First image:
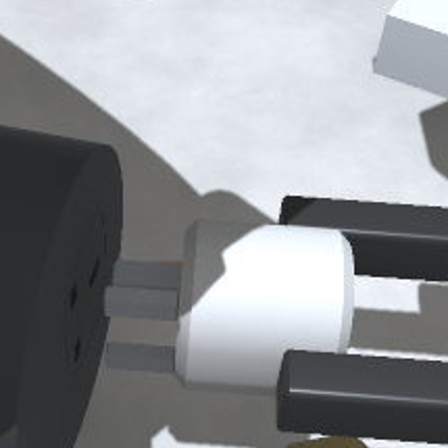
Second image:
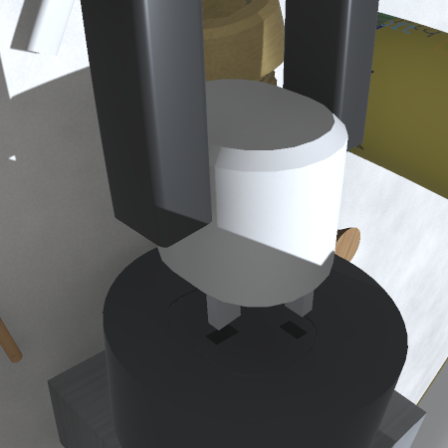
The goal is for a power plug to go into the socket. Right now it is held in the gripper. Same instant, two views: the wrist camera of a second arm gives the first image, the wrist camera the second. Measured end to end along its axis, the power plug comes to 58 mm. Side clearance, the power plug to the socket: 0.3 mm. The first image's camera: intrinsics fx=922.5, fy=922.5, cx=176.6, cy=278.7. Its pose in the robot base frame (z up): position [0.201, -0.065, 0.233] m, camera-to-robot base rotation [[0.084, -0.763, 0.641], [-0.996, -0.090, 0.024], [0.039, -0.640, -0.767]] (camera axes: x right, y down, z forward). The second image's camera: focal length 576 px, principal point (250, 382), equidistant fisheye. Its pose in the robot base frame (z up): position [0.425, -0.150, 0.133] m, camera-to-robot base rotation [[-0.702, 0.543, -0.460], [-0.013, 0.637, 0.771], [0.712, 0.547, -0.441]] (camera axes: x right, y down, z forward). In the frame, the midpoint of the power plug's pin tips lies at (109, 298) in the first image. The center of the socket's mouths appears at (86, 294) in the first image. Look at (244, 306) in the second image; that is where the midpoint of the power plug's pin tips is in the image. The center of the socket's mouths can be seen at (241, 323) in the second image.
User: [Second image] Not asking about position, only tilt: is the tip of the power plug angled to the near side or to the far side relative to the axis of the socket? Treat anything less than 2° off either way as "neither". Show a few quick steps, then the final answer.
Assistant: If it were straight, the power plug would be seen about 53° from end-on
It's seen about 46° from end-on
Its rear end leans 53 - 46 = 7° to the near side, so its tip points to the far side
Answer: far side

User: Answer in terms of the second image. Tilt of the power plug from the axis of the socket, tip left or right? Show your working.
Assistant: Tip at (244, 306)
50 mm back along its center line: (243, 140)
If it were straight, that would be at (267, 132)
The difference has a component of 22.6 px left
At about 4.55 px/mm, that's 22.6 / 4.55 = 5.0 mm
Its rear end leans asin(5.0 / 50) = 6° that way, so its tip points right
Answer: right
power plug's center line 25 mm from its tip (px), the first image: (209, 306)
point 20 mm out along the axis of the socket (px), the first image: (163, 310)
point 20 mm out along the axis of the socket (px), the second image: (249, 263)
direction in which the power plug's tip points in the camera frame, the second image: [0.00, 0.63, 0.78]
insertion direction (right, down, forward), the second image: [-0.11, 0.70, 0.70]
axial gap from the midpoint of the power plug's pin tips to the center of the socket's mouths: 6.1 mm
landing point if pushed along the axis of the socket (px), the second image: (242, 323)
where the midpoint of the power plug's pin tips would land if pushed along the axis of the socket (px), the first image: (86, 294)
